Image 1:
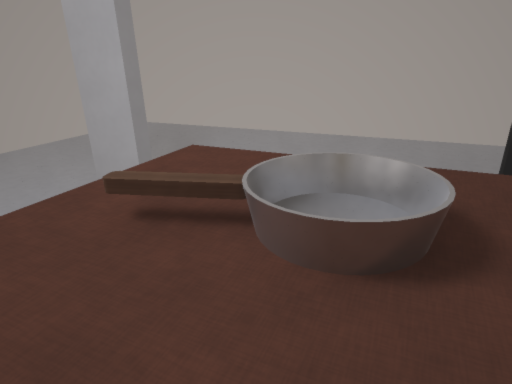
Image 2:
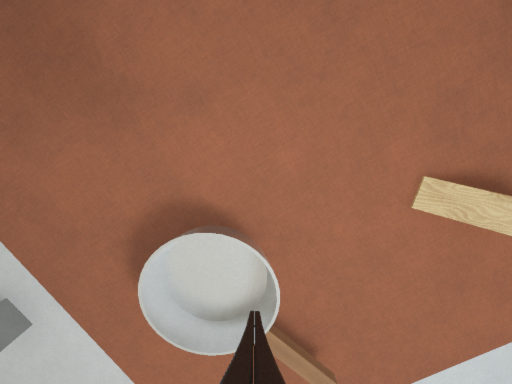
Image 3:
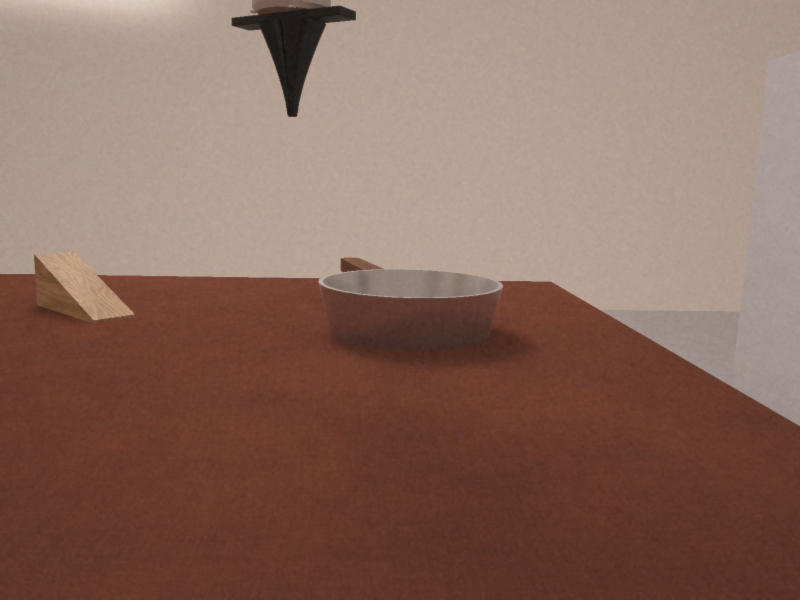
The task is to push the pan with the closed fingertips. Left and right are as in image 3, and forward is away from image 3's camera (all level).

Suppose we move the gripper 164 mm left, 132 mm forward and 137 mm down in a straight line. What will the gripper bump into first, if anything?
Nothing
